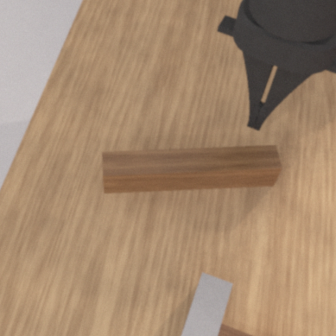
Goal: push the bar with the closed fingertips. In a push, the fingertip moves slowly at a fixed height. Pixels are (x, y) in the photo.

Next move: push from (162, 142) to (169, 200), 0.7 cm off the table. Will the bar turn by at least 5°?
Yes.
